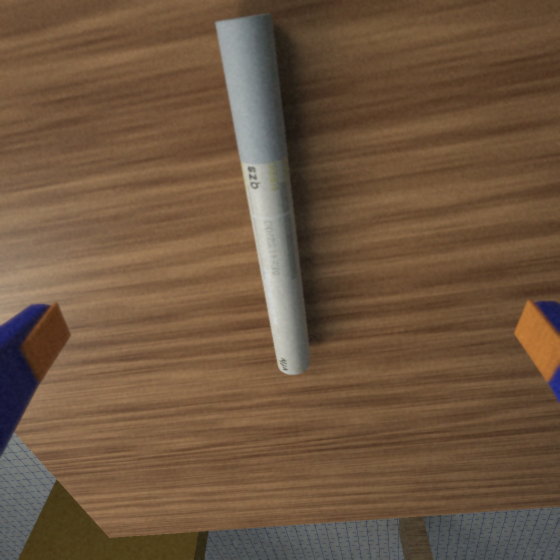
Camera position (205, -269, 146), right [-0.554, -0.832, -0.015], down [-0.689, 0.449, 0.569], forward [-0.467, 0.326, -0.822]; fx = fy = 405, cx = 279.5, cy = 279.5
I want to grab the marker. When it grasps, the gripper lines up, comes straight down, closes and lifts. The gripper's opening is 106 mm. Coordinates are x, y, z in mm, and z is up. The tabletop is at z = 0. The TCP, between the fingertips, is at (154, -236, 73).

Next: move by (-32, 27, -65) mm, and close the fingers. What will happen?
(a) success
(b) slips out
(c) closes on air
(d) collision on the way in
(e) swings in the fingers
a

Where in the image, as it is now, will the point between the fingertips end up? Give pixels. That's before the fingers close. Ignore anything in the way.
(275, 292)

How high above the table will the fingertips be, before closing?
8 mm
